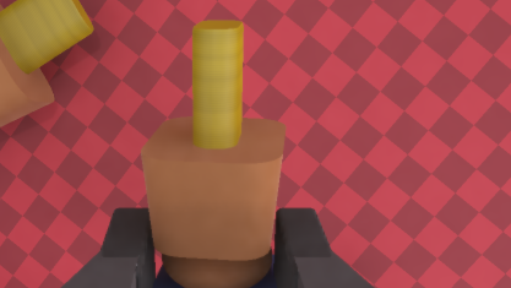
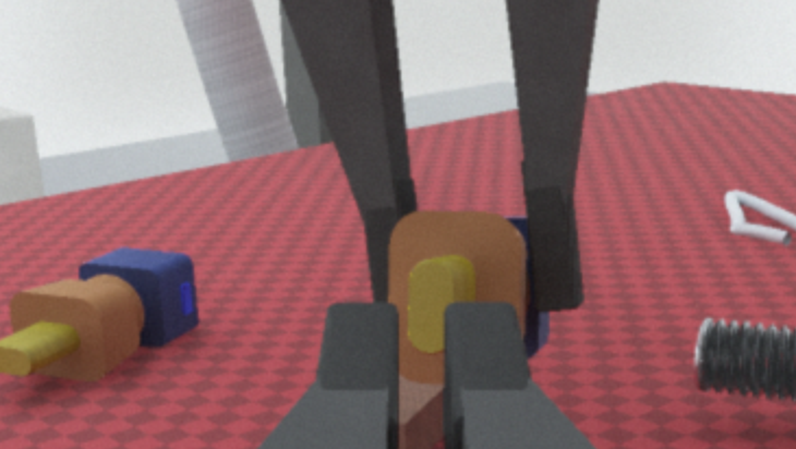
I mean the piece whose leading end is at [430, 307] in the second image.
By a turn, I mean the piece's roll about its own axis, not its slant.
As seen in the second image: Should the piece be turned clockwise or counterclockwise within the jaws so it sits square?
counterclockwise
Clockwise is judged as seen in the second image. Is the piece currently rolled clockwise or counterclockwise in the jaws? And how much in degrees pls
8° clockwise
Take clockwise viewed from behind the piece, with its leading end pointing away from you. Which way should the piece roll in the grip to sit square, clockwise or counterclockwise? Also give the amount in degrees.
8° clockwise
